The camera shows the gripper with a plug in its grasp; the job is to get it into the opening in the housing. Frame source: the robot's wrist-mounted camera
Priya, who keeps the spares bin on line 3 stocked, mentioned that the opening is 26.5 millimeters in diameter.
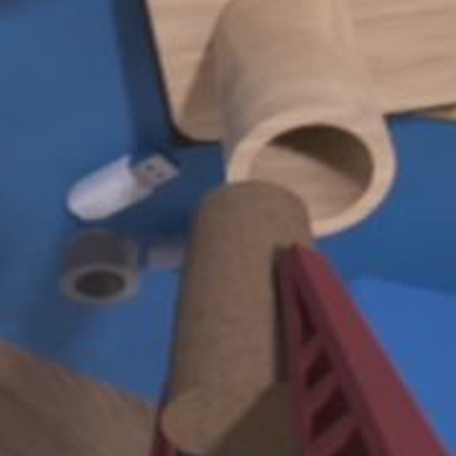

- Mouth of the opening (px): x=310, y=176
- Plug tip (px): x=250, y=221
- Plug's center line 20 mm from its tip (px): x=250, y=310
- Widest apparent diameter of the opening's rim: 129 px
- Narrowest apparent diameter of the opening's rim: 97 px
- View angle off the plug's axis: 48 degrees
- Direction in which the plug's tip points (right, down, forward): [0.02, -0.79, 0.61]
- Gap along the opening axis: 22.9 mm
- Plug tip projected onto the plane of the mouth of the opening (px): x=240, y=143

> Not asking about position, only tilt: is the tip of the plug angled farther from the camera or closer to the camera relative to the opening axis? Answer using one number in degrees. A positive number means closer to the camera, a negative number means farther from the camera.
5

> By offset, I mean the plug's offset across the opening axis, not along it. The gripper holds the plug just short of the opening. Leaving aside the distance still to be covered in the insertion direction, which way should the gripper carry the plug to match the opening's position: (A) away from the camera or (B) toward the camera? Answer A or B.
A

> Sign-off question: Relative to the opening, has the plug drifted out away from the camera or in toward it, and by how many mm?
In toward the camera, 11.4 mm

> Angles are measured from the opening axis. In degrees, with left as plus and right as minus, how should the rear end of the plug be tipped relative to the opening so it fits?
-6°
